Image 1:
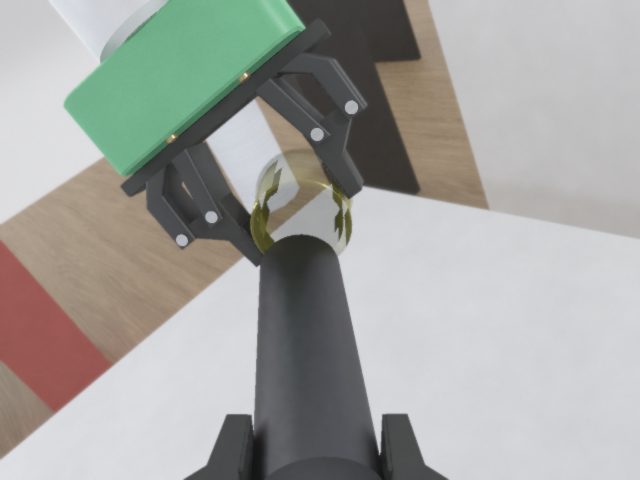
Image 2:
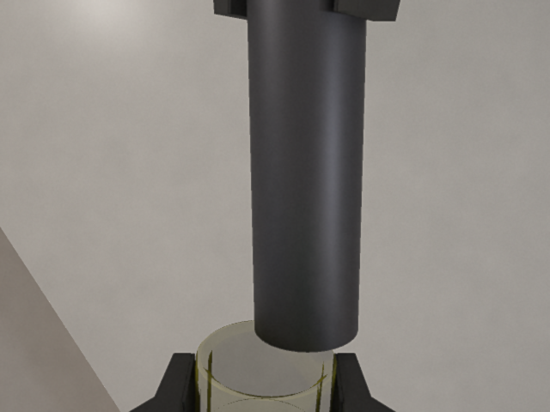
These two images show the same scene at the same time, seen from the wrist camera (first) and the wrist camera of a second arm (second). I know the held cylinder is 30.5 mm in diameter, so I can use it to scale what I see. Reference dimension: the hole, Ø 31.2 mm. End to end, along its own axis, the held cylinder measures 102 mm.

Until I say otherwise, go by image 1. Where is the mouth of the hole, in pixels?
(301, 227)
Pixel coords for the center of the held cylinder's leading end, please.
(300, 269)
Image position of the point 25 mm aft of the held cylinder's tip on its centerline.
(303, 307)
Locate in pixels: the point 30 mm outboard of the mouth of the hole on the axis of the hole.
(297, 268)
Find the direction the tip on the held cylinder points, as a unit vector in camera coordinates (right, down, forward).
[-0.08, -0.47, 0.88]
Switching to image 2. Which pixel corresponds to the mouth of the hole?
(266, 353)
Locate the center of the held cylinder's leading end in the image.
(305, 326)
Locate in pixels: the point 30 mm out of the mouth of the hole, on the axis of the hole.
(272, 249)
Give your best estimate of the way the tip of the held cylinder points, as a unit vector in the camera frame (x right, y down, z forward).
[0.01, 0.98, 0.22]
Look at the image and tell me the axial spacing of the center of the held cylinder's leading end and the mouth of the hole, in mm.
1.5
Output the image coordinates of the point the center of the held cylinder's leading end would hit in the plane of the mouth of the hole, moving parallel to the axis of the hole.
(305, 330)
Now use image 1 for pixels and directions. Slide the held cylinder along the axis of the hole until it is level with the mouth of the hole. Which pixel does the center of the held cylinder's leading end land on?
(300, 267)
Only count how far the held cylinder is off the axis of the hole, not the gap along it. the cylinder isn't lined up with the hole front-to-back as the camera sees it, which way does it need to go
forward, toward the camera
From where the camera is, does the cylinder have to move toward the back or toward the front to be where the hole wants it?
front
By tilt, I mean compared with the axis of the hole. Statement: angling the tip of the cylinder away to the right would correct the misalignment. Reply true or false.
true
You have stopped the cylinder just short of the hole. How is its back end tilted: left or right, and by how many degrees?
Right, 5.1°
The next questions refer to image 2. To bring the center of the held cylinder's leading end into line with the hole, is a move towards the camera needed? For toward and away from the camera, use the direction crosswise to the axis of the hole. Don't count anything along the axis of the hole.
yes
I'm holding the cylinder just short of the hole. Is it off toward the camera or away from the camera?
It's off away from the camera.
